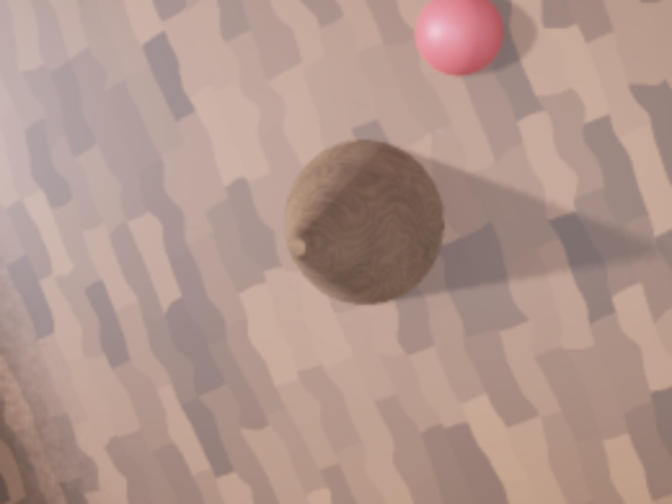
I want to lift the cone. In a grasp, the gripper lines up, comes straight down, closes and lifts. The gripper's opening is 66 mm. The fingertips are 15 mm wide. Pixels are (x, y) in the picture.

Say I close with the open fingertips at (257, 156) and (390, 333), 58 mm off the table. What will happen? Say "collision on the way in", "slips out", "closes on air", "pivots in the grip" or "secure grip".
secure grip
